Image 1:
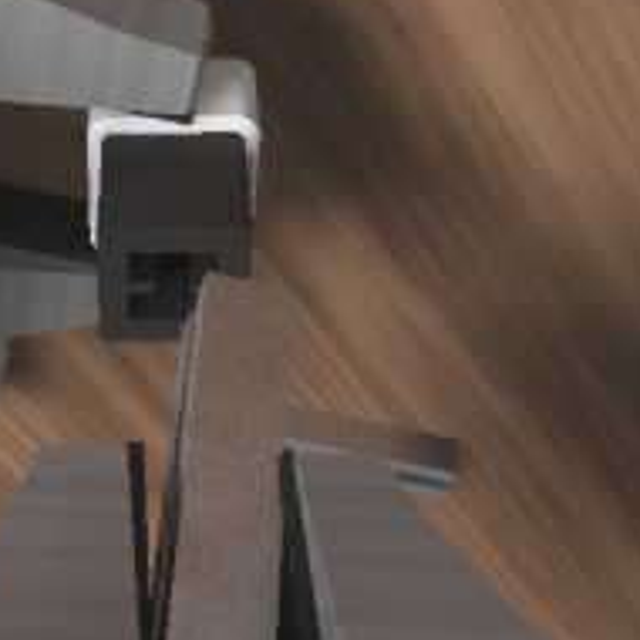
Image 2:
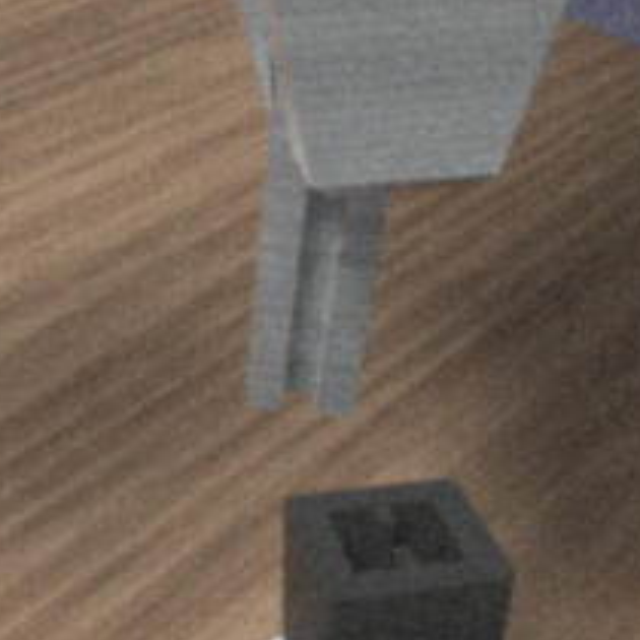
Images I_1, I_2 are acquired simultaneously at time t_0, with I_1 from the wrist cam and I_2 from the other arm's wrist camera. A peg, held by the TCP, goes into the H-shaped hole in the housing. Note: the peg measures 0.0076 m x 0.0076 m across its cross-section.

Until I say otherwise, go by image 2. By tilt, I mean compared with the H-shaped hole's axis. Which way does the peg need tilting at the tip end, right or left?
Right
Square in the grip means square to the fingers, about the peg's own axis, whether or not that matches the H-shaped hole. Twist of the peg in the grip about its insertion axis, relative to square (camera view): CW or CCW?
CW
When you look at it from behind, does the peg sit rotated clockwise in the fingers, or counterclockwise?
clockwise
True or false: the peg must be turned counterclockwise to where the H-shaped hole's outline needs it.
True
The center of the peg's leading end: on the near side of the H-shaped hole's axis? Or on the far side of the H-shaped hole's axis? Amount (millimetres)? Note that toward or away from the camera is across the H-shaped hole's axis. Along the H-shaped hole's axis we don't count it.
far side, 3.4 mm
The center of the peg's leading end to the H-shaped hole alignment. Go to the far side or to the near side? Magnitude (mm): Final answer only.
near side, 3.4 mm
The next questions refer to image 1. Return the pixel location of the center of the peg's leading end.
[237, 311]
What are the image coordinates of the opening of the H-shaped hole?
[173, 287]
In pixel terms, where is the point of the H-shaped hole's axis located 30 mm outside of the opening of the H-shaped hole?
[175, 534]
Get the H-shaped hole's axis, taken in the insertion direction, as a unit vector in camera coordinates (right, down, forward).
[0.05, -0.75, 0.66]
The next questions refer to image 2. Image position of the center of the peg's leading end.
[299, 384]
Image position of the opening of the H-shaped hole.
[393, 534]
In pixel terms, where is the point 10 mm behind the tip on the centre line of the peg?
[316, 250]
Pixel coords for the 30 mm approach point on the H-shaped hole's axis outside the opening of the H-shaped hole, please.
[430, 97]
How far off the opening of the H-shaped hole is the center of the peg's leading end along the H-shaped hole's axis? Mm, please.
10.4 mm
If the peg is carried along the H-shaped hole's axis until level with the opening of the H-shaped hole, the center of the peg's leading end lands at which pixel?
[297, 507]
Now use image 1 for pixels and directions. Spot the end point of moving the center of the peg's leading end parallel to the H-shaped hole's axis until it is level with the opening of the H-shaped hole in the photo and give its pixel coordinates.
[232, 235]
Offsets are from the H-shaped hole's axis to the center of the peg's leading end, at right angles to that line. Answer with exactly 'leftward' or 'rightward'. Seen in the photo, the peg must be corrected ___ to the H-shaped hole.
leftward
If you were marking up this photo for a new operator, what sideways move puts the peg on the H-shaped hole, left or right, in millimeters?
Left, 5.7 mm
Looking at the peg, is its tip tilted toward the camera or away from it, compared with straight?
toward
